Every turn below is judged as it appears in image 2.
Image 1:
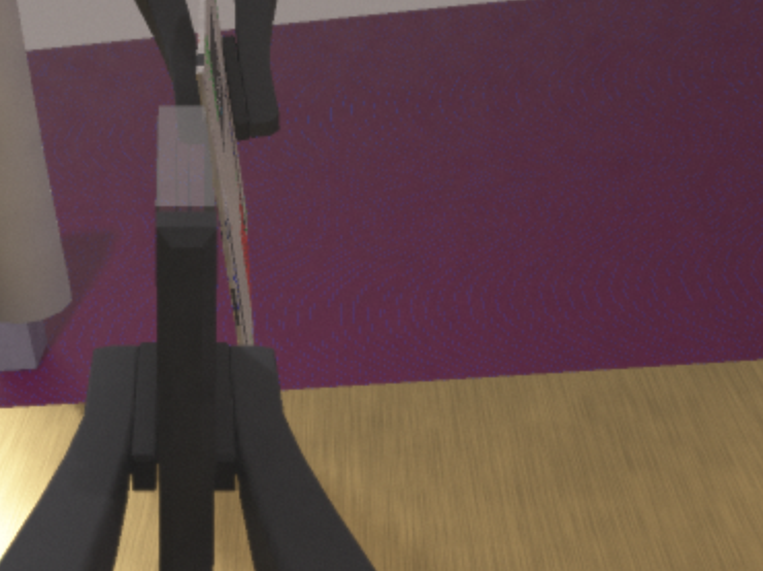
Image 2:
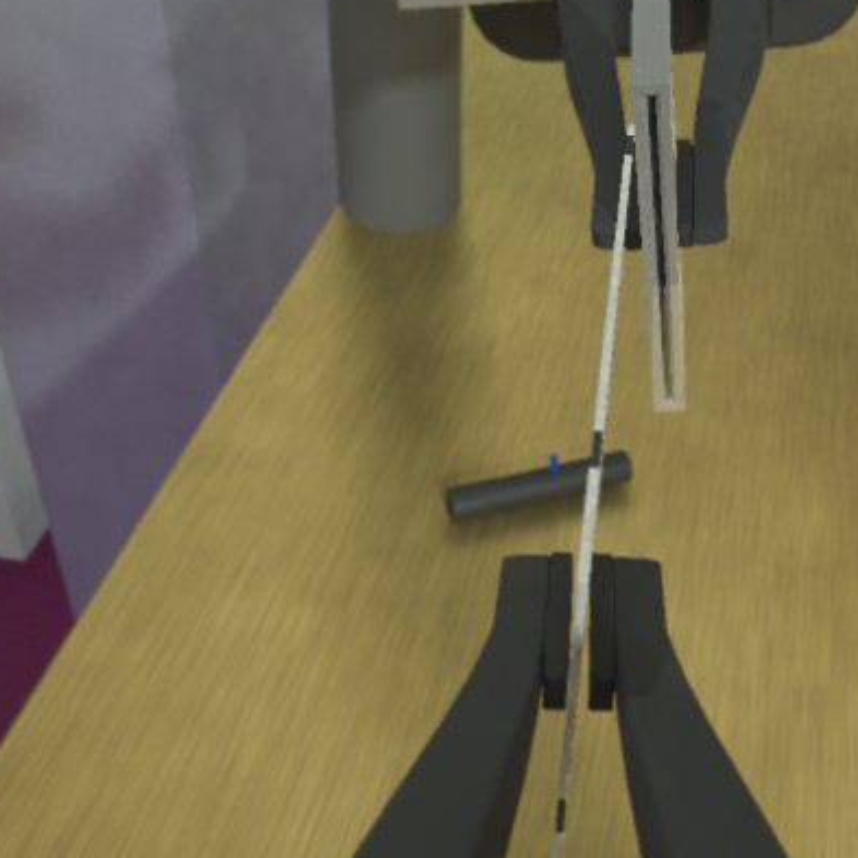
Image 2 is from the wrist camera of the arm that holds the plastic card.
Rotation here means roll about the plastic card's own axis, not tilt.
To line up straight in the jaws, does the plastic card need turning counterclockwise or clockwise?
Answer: counterclockwise
